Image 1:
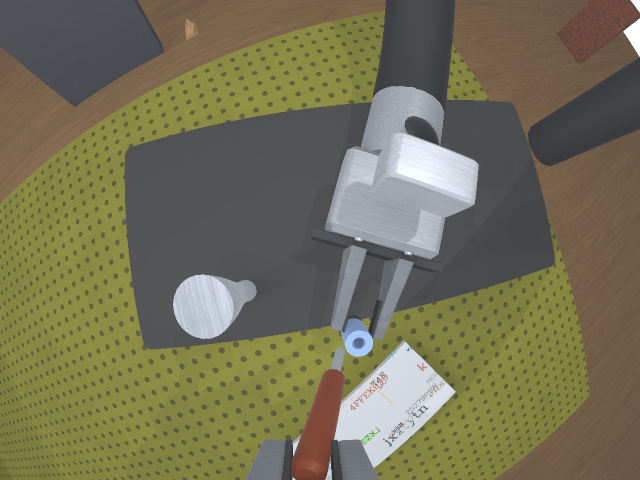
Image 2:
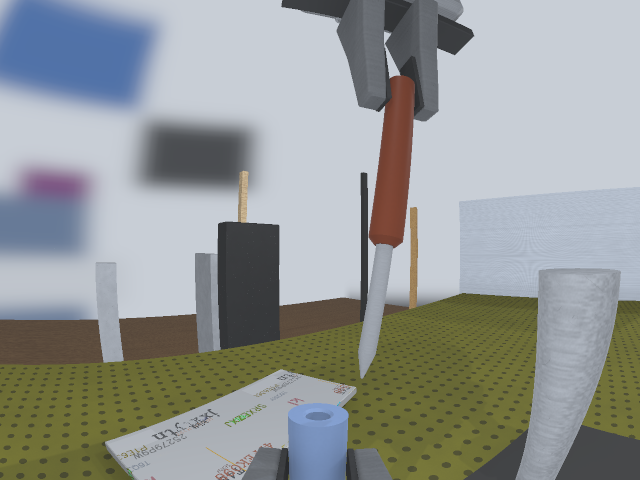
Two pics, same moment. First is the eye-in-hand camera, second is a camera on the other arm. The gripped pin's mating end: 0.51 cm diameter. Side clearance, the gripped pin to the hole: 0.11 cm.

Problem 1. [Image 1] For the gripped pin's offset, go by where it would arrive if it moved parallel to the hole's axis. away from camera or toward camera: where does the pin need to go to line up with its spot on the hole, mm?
away from camera, 6.4 mm
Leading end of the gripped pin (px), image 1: (341, 347)
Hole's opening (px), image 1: (359, 343)
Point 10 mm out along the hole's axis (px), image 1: (361, 349)
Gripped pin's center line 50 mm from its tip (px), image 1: (331, 388)
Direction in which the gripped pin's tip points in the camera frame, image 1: [0.15, -0.02, 0.99]
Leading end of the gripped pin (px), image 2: (361, 378)
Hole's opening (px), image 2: (318, 414)
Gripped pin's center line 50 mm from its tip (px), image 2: (389, 213)
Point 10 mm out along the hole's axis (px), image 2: (318, 383)
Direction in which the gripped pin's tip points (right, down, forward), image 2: [-0.18, 0.96, -0.20]
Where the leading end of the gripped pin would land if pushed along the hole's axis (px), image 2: (360, 412)
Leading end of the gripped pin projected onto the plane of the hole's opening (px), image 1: (339, 340)
